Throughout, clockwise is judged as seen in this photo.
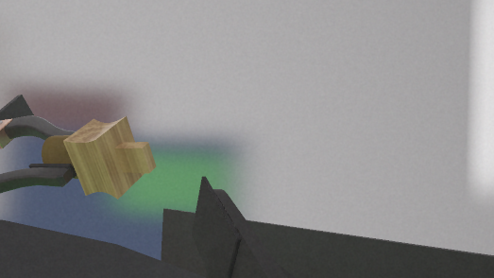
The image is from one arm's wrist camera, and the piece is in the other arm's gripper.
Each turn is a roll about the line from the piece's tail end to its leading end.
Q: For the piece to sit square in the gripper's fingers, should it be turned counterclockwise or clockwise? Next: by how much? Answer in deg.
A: counterclockwise, 8°
